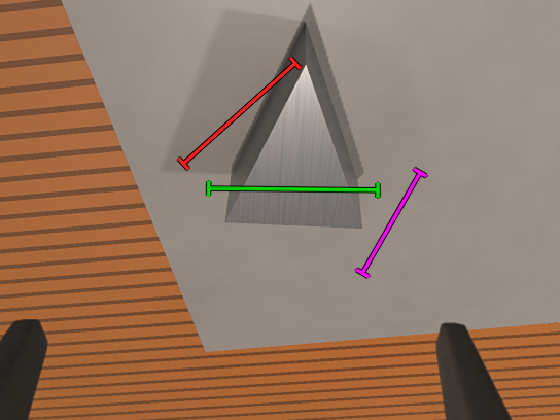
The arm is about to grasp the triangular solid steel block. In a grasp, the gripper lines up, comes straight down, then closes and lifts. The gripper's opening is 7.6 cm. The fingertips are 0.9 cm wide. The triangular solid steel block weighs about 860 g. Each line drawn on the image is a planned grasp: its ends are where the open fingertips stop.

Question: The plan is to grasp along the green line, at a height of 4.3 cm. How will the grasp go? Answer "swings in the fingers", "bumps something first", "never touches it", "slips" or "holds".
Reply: never touches it
